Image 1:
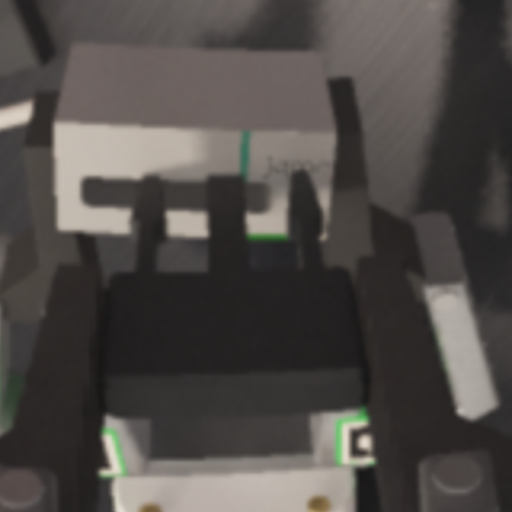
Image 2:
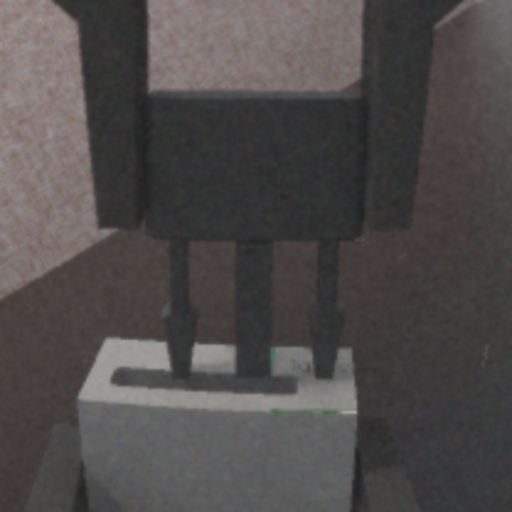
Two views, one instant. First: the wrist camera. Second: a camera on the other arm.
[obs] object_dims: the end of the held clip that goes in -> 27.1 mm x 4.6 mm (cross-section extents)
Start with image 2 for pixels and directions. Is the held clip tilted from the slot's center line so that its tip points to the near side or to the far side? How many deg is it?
0°
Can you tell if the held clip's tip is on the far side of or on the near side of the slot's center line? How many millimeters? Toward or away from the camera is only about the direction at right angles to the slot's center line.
2.0 mm to the far side
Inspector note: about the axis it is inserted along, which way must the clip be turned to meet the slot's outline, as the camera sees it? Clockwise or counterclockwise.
clockwise
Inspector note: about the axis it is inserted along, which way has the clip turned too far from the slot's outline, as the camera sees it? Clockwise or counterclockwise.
counterclockwise
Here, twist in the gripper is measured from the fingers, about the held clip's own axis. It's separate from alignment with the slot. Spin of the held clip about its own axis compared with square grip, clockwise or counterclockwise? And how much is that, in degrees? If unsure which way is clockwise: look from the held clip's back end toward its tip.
0°
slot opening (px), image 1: (176, 196)
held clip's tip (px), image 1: (225, 185)
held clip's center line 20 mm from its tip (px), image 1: (228, 271)
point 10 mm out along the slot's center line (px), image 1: (175, 237)
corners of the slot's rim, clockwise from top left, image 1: (80, 175), (273, 182), (271, 213), (81, 206)
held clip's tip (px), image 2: (252, 372)
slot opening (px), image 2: (203, 381)
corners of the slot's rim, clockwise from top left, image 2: (115, 366), (298, 375), (297, 395), (107, 385)
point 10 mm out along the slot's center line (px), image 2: (203, 324)
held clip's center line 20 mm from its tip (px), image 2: (253, 255)
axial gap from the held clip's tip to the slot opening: 0.5 mm
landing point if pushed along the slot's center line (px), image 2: (252, 375)
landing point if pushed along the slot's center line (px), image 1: (225, 183)
